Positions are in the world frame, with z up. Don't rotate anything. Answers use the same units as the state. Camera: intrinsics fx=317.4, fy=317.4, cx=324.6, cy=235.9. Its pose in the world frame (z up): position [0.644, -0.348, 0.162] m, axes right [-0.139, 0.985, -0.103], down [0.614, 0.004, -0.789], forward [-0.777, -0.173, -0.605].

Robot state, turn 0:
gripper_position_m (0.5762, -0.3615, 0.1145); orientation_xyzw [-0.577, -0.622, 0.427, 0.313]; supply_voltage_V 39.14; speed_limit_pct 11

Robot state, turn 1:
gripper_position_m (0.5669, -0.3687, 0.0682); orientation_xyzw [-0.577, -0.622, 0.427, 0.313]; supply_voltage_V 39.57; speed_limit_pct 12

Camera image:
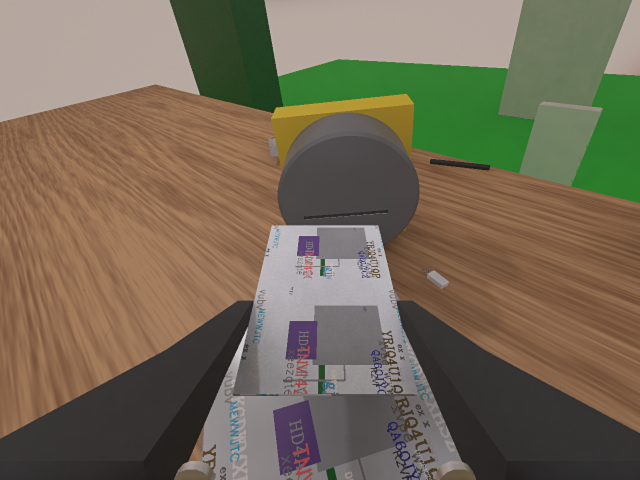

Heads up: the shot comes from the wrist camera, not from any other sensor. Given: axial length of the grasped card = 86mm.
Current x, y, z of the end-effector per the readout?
(0.5669, -0.3687, 0.0682)

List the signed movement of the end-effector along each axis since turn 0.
(-0.0093, -0.0072, -0.0463)

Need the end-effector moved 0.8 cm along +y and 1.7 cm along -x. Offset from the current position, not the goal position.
(-0.0170, 0.0080, 0.0000)

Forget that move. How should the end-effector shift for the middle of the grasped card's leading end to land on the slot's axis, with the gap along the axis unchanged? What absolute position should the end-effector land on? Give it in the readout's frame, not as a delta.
(0.5655, -0.3581, 0.0450)
